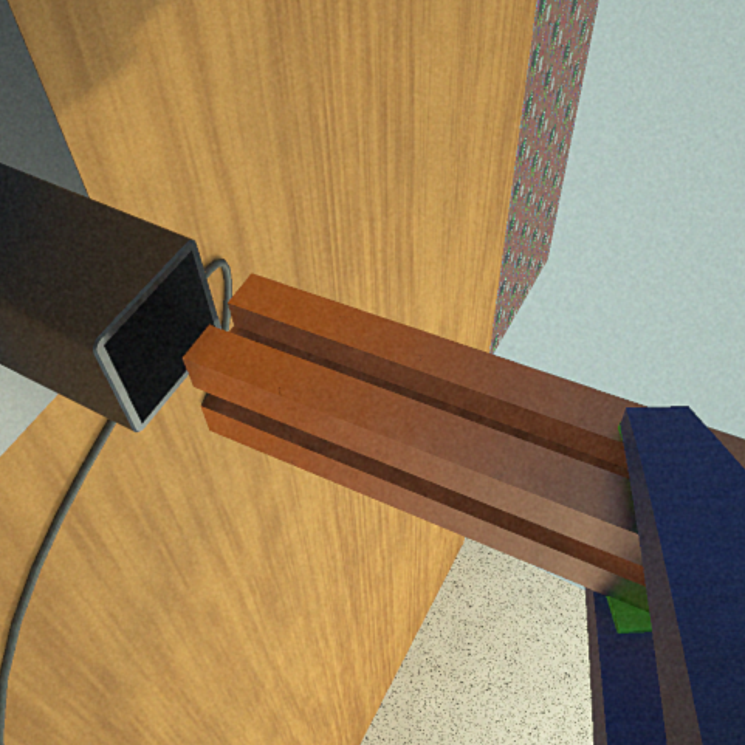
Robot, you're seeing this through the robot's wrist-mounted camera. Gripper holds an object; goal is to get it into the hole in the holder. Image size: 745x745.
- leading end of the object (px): (230, 353)
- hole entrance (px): (166, 339)
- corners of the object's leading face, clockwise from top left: (251, 272), (269, 348), (209, 430), (182, 358)
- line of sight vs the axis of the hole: 58°
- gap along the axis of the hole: 7 mm
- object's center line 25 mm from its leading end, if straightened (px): (358, 409)
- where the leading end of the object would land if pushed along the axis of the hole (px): (195, 337)
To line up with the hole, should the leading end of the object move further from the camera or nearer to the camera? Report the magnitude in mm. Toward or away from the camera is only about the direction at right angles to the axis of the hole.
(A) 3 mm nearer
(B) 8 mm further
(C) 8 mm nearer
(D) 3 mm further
C
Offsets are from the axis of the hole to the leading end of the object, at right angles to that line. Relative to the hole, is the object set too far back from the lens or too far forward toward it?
Too far back from the lens, 8 mm.
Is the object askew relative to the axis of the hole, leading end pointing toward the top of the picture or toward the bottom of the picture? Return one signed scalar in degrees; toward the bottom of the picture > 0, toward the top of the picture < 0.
+3
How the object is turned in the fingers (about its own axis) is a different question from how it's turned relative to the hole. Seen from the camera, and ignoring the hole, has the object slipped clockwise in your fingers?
No
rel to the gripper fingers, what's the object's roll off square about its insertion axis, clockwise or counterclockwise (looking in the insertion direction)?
counterclockwise
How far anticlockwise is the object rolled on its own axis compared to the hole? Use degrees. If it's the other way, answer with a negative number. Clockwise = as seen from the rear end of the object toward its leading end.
-1
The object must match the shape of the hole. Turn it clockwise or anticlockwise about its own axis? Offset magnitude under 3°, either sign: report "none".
none
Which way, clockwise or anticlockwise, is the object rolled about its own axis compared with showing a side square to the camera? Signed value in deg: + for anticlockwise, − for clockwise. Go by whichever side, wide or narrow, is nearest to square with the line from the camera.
-32
